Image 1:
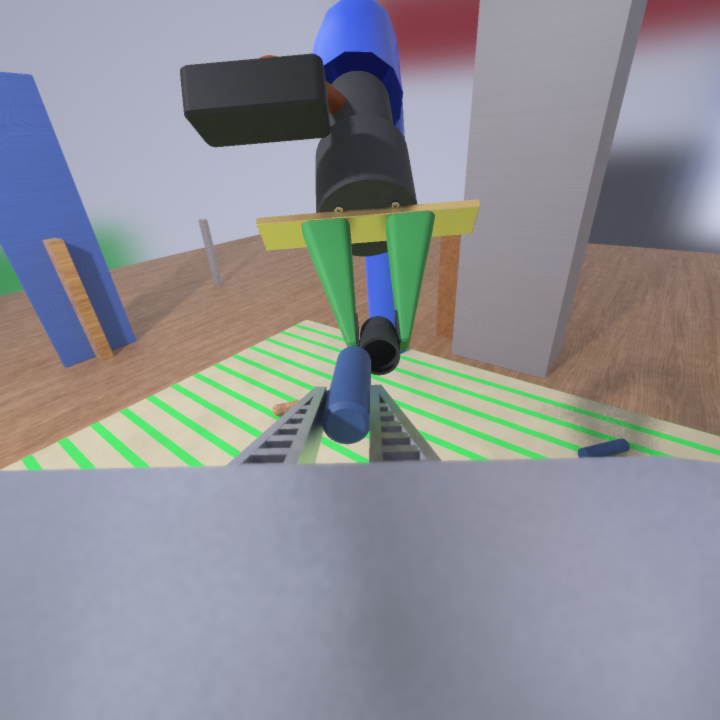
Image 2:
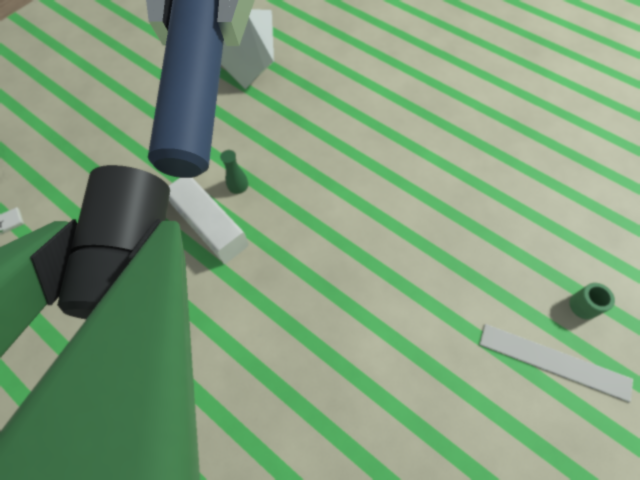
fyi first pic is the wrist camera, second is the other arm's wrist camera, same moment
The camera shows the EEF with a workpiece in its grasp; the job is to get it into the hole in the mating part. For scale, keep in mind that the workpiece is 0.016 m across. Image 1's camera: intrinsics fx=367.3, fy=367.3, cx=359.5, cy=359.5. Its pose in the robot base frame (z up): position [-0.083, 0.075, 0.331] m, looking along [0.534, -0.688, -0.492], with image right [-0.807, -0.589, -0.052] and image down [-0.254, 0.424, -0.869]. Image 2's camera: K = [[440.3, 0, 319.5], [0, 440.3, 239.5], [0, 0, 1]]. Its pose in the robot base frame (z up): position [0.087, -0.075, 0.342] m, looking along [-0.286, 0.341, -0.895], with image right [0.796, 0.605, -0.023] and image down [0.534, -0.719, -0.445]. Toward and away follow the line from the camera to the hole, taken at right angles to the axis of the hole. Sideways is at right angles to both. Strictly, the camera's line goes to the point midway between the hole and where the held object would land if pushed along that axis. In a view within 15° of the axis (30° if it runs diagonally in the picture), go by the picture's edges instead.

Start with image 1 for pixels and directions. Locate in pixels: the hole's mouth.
(379, 356)
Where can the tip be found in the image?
(354, 360)
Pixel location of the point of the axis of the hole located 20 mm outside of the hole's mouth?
(380, 374)
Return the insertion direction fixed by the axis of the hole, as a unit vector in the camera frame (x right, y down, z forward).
[0.02, -0.40, 0.91]
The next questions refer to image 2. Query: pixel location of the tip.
(178, 168)
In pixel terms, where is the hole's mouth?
(131, 184)
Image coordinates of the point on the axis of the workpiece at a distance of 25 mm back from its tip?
(189, 89)
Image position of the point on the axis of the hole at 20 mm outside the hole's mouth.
(144, 121)
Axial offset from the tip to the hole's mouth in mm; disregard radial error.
4.8 mm
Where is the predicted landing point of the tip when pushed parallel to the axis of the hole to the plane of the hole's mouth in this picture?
(175, 184)
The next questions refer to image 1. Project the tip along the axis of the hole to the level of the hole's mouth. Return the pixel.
(354, 356)
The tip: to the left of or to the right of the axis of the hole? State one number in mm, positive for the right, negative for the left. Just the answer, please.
-12.2
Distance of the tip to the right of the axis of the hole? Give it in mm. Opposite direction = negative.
-12.2
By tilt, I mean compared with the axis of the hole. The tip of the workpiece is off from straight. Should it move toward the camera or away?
toward
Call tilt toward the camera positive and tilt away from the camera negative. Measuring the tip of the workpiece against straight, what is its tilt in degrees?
-4°
